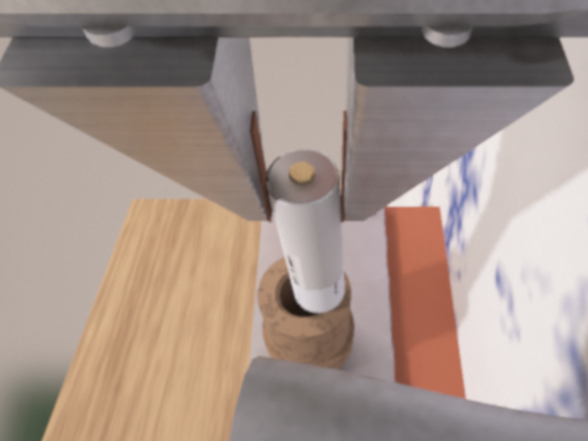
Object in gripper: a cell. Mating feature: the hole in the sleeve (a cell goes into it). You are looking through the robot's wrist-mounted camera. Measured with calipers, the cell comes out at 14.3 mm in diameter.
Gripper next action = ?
Tilt the cell's rear end 3° right, pivoting on its leading end. Shift the cell 4.4 mm left. Then push it straight in.

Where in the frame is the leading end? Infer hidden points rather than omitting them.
(319, 290)

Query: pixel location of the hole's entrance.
(304, 292)

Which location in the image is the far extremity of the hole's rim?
(302, 270)

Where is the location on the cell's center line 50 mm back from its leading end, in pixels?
(302, 175)

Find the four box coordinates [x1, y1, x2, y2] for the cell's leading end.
[294, 268, 344, 312]

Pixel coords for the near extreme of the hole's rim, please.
(306, 315)

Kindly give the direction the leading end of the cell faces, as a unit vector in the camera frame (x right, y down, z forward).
[0.04, 0.47, 0.88]

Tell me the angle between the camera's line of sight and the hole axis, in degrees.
26°

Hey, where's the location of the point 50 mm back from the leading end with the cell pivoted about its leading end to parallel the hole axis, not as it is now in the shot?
(313, 174)

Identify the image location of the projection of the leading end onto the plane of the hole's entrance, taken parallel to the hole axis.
(319, 292)

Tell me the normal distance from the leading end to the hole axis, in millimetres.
4.4 mm

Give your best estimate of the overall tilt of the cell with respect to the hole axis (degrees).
3°
